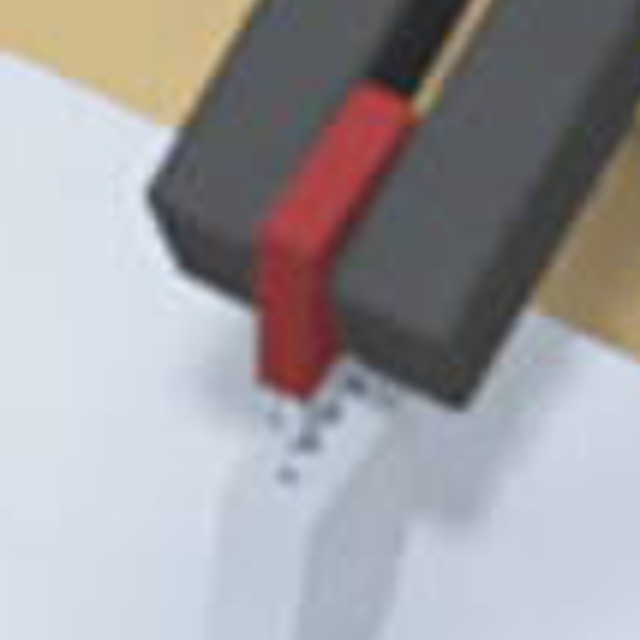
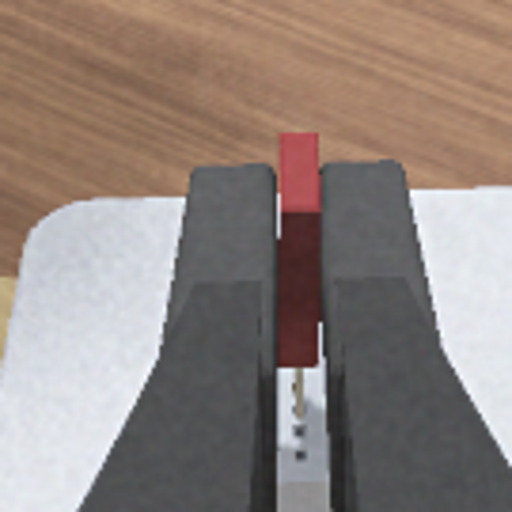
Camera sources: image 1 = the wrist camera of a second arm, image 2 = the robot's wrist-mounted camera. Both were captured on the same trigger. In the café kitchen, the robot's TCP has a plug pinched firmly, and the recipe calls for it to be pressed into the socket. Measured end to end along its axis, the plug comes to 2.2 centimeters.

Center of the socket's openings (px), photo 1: (322,428)
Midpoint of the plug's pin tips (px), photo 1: (326,388)
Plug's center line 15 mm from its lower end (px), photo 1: (334,242)
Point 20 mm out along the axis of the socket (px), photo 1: (351,219)
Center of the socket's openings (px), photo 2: (299,420)
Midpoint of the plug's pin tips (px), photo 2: (298,384)
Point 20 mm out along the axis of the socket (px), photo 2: (295,242)
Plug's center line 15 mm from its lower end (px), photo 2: (298,242)
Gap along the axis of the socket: 4.0 mm
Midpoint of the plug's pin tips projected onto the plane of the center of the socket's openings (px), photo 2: (299,419)
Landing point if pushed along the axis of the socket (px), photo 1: (321,428)

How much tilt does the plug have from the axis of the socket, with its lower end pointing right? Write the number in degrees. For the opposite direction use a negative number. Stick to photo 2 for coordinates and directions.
-1

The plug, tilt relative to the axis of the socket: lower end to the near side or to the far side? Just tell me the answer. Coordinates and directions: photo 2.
Near side

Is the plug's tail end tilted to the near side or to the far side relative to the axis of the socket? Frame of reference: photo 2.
Far side

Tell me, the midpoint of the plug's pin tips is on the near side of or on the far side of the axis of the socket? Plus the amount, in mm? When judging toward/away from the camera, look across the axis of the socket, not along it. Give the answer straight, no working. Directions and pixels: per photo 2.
Far side, 0.1 mm

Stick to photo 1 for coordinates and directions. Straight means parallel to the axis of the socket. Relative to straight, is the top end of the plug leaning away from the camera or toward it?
It leans 4 degrees toward the camera.

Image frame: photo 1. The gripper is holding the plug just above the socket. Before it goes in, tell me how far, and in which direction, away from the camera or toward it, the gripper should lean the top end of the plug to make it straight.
4 degrees, away from the camera
